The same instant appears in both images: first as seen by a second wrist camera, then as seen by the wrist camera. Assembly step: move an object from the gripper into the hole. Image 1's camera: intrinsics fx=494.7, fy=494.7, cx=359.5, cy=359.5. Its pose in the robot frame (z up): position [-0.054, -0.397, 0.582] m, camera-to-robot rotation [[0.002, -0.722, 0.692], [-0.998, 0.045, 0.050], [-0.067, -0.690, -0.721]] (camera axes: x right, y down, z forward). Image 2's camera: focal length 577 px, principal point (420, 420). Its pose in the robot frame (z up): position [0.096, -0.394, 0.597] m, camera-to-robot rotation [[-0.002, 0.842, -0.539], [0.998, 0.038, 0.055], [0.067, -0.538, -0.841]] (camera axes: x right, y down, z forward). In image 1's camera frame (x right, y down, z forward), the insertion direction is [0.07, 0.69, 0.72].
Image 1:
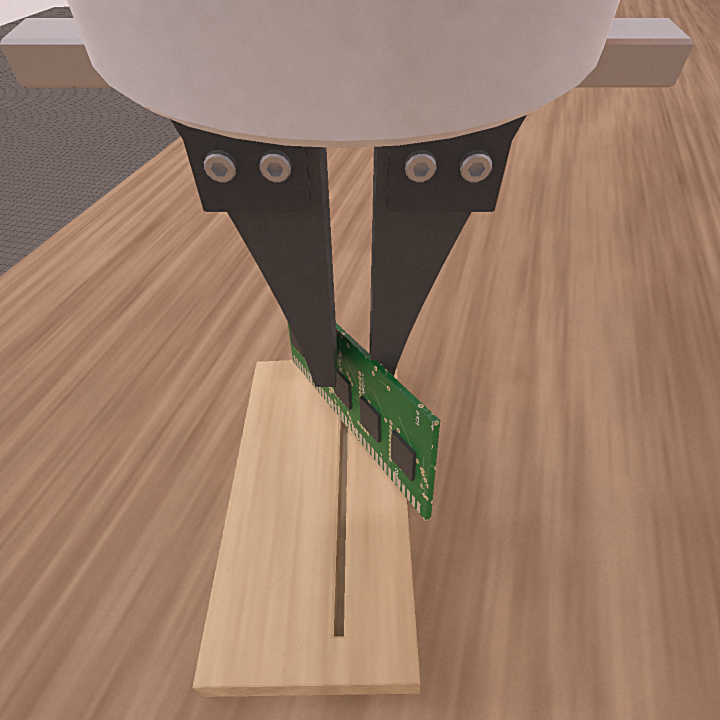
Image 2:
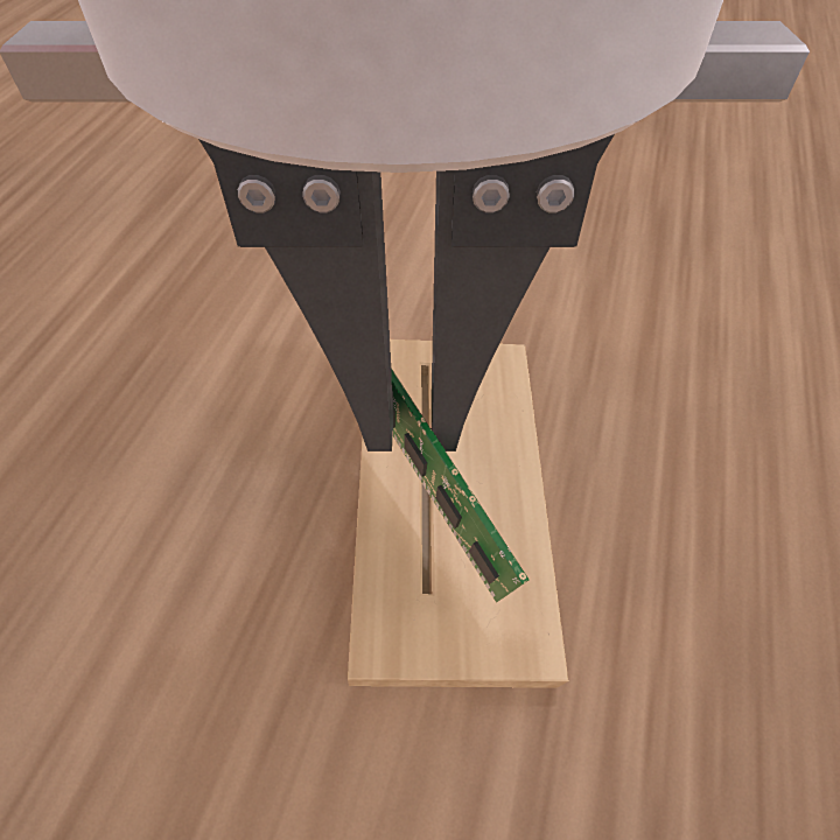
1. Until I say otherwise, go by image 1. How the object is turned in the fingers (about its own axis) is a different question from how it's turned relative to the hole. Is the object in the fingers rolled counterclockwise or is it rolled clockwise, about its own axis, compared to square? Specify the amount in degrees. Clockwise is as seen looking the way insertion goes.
counterclockwise, 31°
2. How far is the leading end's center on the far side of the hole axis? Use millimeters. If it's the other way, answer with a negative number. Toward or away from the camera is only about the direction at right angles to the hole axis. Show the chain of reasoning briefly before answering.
Image 1: leading end at (349, 426), hole at (342, 496)
Image 2: leading end at (417, 470), hole at (426, 465)
Let g be the gap along the axis, d the offset away from image 1's camera, and s the offset to the right in image 1
s ≈ 5.4 mm
In image 1 it looks 18.3 mm out along the axis: 0.48 g + 0.87 d - 0.03 s = 18.3
In image 2 it looks -1.8 mm out along the axis: 0.48 g - 0.84 d - 0.26 s = -1.8
Solving: g = 18.5 mm, d = 11.0 mm
=> 11.0
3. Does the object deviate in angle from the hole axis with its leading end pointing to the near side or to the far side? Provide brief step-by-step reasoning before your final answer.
If it were straight, the object would be seen about 36° from end-on
It's seen about 46° from end-on
Its top leans 46 - 36 = 10° to the far side, so its leading end points to the near side
=> near side
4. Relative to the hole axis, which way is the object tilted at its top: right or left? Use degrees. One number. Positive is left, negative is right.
-4
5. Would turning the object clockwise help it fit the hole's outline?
Yes.
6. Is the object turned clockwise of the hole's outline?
No.
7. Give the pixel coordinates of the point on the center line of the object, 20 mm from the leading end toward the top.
(346, 370)
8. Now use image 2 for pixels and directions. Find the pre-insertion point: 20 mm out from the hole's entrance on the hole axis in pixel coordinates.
(432, 428)
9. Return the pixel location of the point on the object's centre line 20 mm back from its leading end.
(420, 442)
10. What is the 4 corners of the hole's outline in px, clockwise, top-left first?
(421, 365), (429, 365), (432, 590), (422, 590)
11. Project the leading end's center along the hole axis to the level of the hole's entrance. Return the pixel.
(413, 501)
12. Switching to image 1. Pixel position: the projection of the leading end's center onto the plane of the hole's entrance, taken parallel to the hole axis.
(354, 461)
